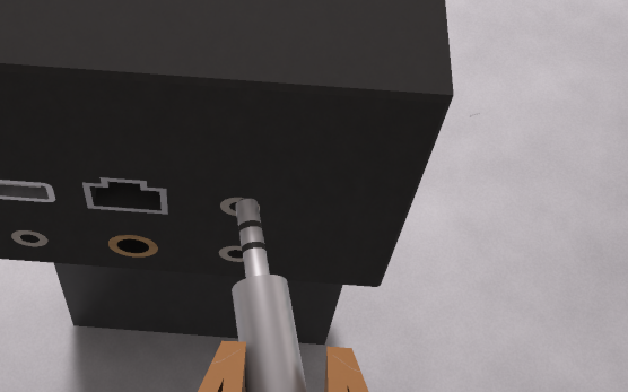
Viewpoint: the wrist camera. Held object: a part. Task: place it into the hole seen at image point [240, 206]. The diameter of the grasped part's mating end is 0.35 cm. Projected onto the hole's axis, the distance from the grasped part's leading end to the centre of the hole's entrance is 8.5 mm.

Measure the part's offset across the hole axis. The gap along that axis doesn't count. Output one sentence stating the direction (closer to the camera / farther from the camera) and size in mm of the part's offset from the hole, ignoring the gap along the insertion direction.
The part is 18 mm closer to the camera.
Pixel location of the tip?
(245, 201)
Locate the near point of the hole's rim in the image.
(240, 201)
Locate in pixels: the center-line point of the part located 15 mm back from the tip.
(260, 293)
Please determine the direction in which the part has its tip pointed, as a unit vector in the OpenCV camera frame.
[-0.13, -0.79, 0.59]
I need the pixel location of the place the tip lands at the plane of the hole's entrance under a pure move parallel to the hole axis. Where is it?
(249, 153)
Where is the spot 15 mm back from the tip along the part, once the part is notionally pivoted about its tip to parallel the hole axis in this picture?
(239, 294)
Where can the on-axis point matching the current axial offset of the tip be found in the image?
(236, 251)
